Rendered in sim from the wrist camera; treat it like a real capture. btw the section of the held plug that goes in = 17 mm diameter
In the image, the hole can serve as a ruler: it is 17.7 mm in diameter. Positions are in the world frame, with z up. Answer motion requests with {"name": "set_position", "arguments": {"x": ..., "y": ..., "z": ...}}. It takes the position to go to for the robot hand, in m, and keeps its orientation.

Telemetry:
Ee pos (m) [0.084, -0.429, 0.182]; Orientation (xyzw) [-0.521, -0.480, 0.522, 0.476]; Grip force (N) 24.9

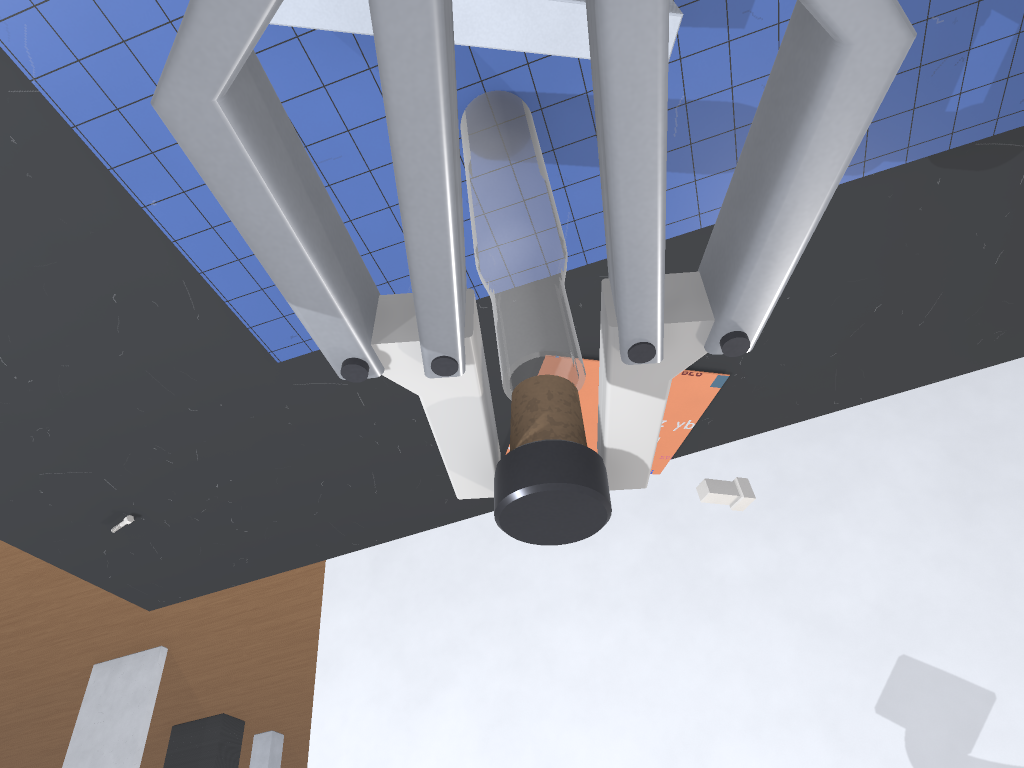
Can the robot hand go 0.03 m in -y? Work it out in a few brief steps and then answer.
Now at [0.084, -0.429, 0.182]
Move by [0.000, -0.030, 0.000]
x: 0.084 + 0.000 = 0.084
y: -0.429 - 0.030 = -0.459
z: 0.182 + 0.000 = 0.182
Answer: {"name": "set_position", "arguments": {"x": 0.084, "y": -0.459, "z": 0.182}}
